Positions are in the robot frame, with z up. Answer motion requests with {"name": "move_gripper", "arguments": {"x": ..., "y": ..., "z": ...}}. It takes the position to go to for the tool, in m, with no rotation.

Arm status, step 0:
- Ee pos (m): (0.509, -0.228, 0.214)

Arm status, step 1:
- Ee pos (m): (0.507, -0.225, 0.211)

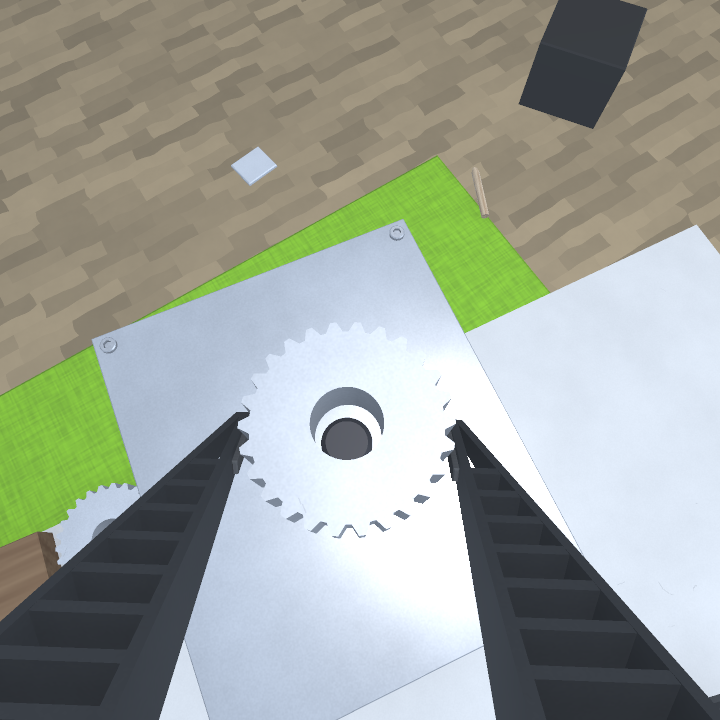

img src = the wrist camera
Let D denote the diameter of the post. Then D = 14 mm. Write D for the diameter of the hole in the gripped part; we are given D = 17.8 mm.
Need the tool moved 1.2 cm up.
{"name": "move_gripper", "arguments": {"x": 0.507, "y": -0.225, "z": 0.223}}
